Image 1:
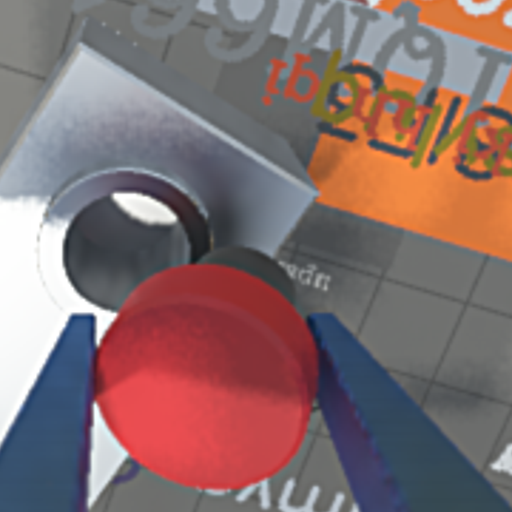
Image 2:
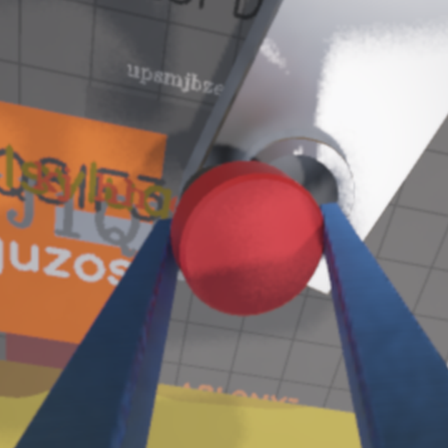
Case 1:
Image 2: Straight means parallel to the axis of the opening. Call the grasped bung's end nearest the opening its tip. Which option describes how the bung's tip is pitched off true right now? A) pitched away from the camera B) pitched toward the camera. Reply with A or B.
A

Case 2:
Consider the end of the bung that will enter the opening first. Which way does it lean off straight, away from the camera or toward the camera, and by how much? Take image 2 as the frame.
Away from the camera, 5.6°

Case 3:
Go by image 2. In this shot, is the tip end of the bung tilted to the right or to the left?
It's tilted to the left.

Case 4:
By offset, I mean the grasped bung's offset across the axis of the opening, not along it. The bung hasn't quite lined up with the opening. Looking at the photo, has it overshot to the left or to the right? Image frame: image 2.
It has overshot to the left.

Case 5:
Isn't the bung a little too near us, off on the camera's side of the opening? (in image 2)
Yes

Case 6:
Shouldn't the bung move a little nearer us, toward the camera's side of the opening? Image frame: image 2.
No
